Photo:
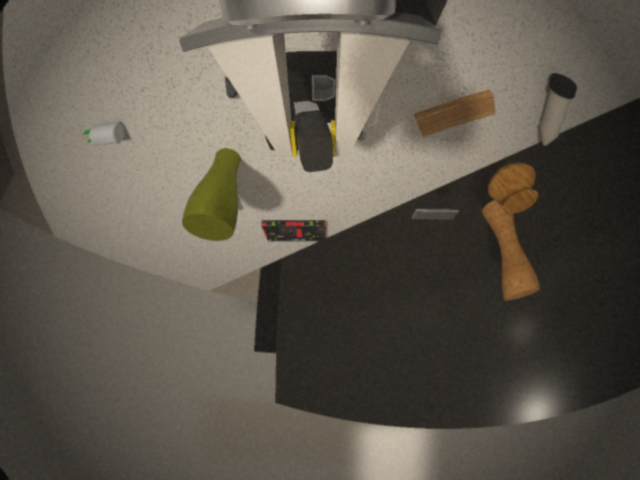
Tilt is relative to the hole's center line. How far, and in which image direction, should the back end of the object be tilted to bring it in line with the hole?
10.5° to the left

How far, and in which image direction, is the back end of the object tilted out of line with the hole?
10.5° to the right

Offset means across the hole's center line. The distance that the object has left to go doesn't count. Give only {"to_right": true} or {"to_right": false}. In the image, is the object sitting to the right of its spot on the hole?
{"to_right": false}

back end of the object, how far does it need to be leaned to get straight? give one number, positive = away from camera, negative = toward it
+3.8°
